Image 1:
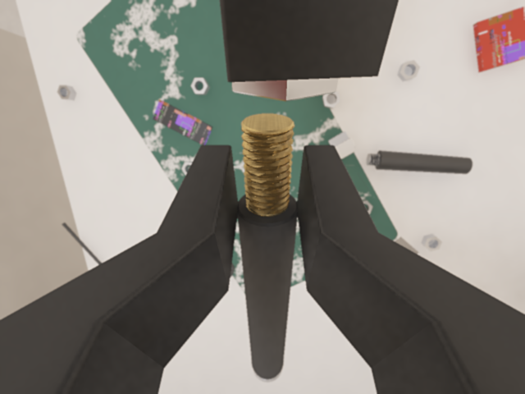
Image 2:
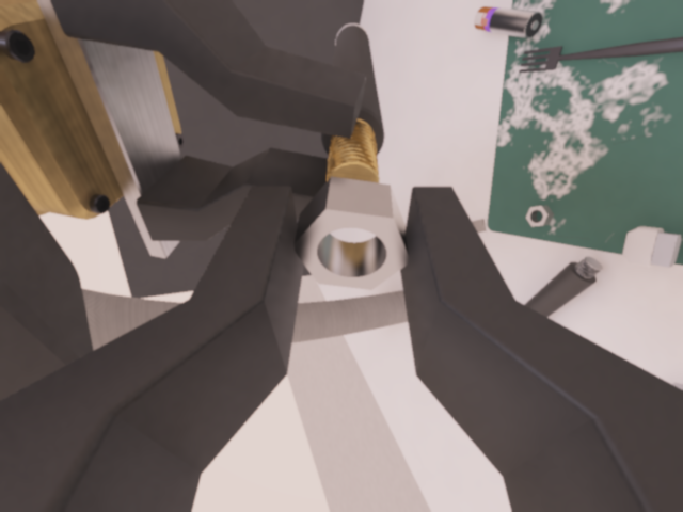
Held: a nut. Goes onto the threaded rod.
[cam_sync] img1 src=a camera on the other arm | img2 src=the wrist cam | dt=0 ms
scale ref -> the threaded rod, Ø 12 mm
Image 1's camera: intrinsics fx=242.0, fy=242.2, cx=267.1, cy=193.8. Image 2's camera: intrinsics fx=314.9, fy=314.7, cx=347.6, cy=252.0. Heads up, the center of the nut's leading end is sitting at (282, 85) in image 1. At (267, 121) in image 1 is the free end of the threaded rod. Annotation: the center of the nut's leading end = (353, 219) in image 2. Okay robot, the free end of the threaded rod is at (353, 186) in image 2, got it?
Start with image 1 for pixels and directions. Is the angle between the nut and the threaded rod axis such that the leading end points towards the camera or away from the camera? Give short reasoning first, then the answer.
If it were straight, the nut would be seen about 79° from end-on
It's seen about 76° from end-on
Its tail end leans 79 - 76 = 3° towards the camera, so its leading end points away from the camera
Answer: away
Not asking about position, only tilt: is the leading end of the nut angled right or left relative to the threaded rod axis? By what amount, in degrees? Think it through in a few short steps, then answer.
Leading end at (282, 85)
10 mm back along its center line: (285, 25)
If it were straight, that would be at (284, 25)
The difference has a component of 0.4 px right
At about 5.58 px/mm, that's 0.4 / 5.58 = 0.1 mm
Its tail end leans asin(0.1 / 10) = 1° that way, so its leading end points left
Answer: left, 1 degree
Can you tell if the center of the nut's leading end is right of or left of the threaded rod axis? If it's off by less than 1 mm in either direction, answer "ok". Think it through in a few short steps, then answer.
Leading end at (282, 85), threaded rod at (267, 121)
Gap along the axis ≈ 7.3 mm
Pushed straight on, it lands at (281, 120)
Its miss has a component of 14.1 px right
Scale that way ≈ 4.52 px/mm
Offset = 14.1 / 4.52 = 3.1 mm
Answer: right
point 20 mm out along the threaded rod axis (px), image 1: (267, 6)
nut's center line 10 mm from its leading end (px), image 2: (351, 253)
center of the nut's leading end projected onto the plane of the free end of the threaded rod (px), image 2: (353, 199)
